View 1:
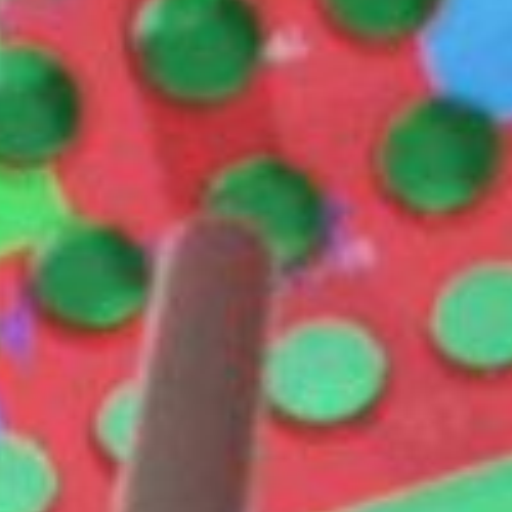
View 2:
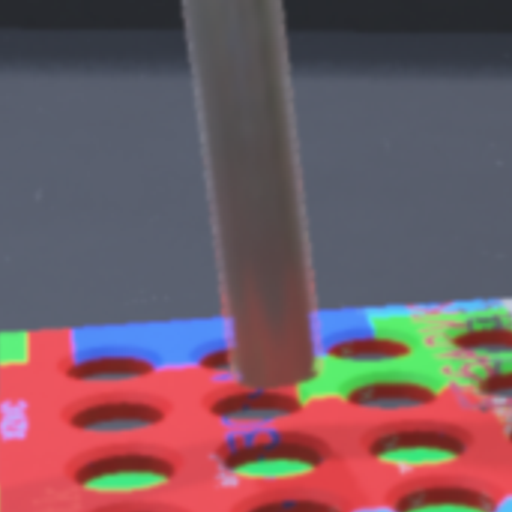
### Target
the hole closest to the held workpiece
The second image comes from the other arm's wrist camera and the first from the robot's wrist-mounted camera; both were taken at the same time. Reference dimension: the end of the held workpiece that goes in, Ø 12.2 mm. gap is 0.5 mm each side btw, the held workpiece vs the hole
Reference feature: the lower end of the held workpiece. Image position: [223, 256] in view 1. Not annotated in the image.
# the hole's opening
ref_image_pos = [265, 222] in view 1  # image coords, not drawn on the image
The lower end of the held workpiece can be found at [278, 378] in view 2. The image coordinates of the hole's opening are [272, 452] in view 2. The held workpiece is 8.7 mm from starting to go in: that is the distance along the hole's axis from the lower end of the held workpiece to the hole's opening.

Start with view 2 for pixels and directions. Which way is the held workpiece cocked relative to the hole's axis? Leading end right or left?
Right
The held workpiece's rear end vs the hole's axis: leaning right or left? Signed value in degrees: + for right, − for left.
-4.4
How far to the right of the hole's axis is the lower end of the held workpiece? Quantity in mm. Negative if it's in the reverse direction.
1
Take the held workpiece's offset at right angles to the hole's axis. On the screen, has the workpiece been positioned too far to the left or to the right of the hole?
It has been positioned too far to the right.
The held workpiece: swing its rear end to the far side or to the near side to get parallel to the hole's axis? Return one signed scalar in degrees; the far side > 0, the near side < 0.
-7.3
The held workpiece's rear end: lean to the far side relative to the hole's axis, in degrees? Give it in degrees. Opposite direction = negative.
7.3
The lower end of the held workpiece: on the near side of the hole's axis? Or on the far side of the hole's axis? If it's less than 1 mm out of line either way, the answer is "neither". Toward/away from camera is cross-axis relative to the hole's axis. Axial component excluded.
Far side
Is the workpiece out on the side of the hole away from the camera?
Yes
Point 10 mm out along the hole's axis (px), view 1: [270, 261]
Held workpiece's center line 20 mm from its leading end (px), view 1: [207, 363]
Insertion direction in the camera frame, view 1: [-0.06, -0.59, 0.80]
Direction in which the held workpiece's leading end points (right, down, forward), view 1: [0.05, -0.67, 0.74]
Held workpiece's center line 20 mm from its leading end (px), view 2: [260, 229]
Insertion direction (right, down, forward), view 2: [-0.01, 0.92, 0.40]
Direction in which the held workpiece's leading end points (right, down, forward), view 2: [0.09, 0.95, 0.29]
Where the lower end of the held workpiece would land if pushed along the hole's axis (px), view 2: [281, 439]
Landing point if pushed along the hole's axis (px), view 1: [220, 221]
